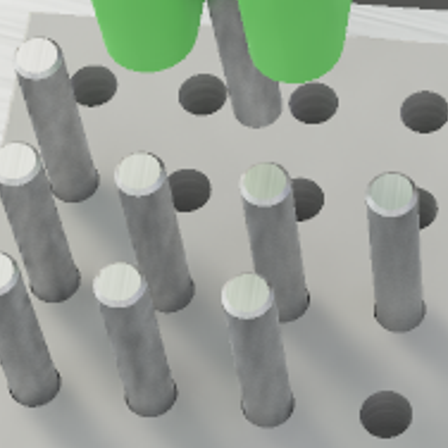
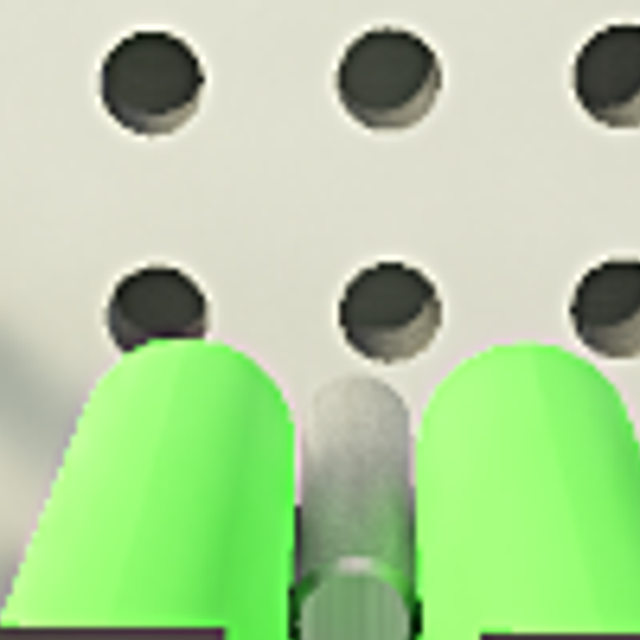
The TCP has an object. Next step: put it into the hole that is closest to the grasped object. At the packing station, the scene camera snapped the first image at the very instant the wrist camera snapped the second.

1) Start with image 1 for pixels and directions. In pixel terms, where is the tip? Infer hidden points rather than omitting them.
(258, 109)
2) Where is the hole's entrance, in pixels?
(299, 199)
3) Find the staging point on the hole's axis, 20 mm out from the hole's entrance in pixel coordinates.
(287, 113)
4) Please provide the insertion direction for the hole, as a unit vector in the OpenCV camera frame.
[0.03, 0.42, 0.91]
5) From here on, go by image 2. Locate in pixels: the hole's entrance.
(390, 313)
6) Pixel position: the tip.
(356, 424)
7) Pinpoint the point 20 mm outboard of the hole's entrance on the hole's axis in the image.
(407, 380)
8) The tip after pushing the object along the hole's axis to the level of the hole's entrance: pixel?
(343, 341)
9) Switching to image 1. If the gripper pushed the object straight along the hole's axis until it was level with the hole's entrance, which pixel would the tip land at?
(274, 209)
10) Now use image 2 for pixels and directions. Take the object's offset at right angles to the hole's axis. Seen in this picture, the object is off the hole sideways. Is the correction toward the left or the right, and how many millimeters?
Toward the right, 3 mm
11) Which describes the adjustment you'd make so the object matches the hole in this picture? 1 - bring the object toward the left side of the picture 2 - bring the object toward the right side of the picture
2
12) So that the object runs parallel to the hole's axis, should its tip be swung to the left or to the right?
left
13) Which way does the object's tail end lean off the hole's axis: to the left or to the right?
left
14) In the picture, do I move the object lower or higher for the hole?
Move it higher in the picture.
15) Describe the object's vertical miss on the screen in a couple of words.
Too far down
